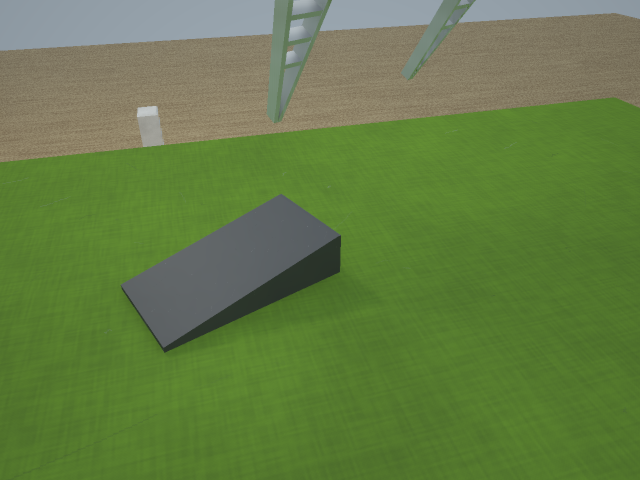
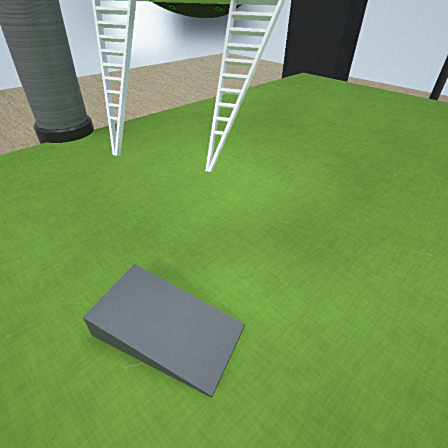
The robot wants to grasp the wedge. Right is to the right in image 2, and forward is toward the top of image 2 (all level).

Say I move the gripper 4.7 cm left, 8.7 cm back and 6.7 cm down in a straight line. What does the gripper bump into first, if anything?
Nothing
